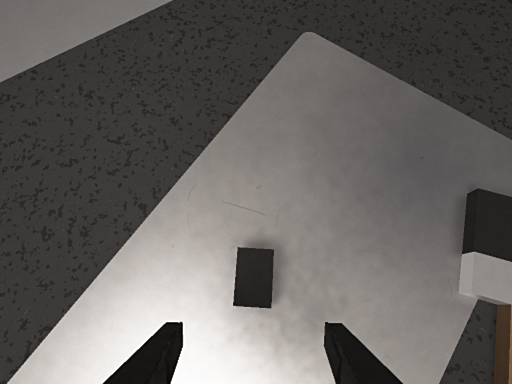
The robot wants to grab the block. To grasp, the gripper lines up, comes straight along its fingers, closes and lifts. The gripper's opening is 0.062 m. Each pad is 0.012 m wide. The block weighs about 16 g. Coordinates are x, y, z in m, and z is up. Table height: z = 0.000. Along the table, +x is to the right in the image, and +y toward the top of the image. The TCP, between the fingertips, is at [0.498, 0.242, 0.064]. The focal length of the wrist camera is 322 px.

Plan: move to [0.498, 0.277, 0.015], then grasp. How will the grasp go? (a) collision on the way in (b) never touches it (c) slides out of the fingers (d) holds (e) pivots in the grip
d
